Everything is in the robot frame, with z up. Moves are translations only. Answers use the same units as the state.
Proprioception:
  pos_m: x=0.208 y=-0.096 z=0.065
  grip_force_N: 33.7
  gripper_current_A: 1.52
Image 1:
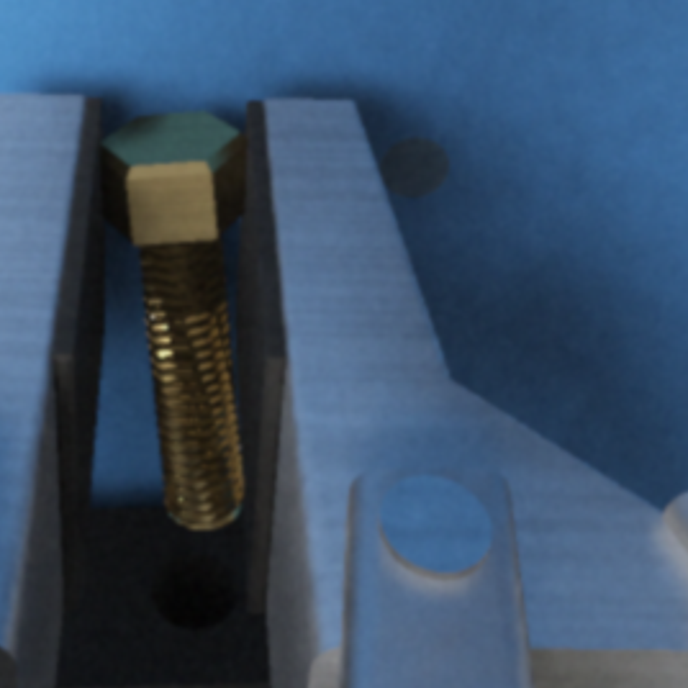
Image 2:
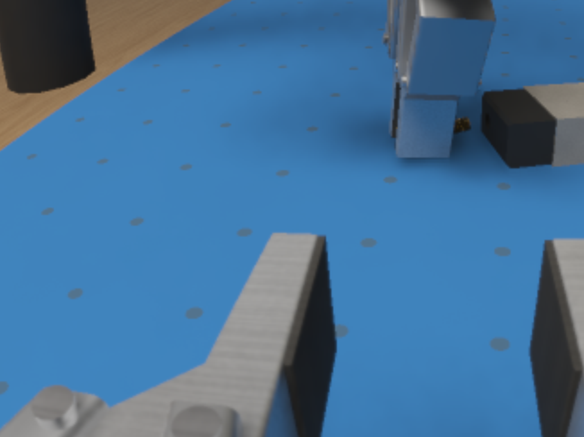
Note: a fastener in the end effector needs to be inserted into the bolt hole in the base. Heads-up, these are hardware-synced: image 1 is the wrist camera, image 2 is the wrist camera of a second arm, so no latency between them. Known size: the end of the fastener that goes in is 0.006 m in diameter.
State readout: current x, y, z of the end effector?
x=0.208 y=-0.096 z=0.065
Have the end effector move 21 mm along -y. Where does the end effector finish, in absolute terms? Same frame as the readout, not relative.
x=0.208 y=-0.117 z=0.065
